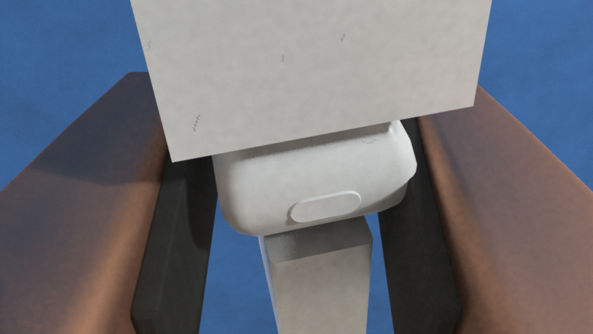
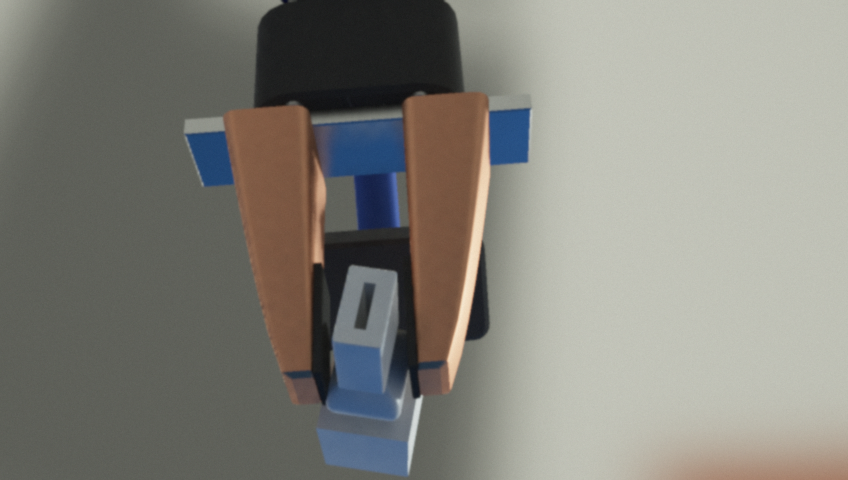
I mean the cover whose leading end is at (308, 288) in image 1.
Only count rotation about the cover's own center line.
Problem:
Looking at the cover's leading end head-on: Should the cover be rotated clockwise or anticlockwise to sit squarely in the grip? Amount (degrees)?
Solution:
12° anticlockwise

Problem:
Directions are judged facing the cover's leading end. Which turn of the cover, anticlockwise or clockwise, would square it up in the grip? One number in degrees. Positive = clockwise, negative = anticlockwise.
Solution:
-12

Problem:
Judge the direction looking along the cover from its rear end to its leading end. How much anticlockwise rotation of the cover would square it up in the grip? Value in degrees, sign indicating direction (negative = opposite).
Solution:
-12
